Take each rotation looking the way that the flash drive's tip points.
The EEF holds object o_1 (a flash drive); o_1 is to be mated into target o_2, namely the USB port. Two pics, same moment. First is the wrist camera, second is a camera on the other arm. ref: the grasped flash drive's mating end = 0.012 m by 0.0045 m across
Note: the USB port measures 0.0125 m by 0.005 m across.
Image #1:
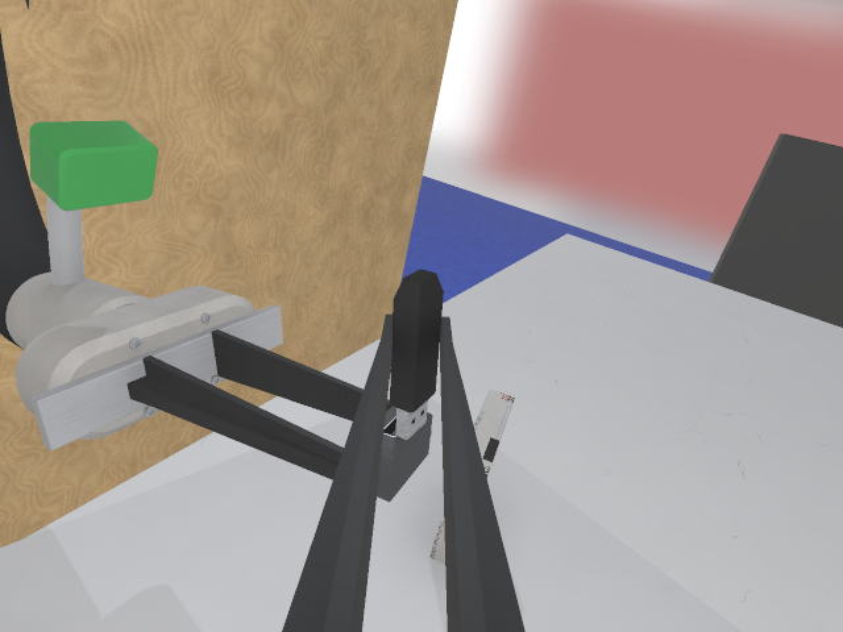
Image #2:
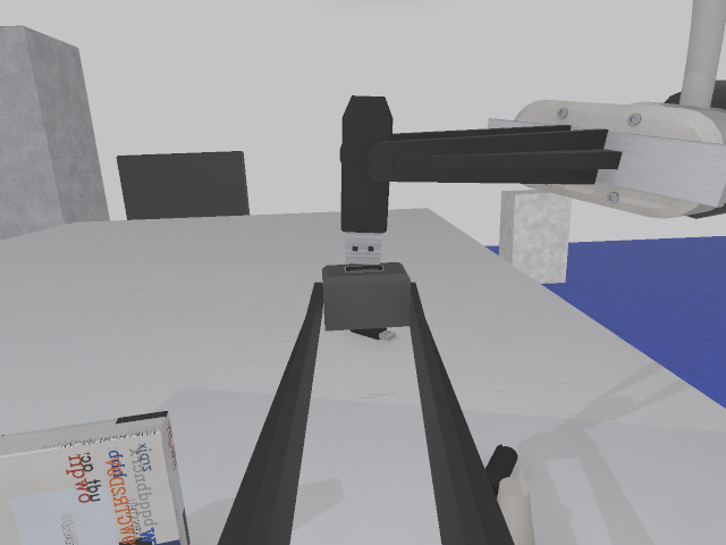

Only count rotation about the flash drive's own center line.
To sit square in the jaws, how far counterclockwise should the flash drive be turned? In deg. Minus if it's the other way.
31

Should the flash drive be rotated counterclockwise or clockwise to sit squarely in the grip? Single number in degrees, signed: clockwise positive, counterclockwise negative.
-31
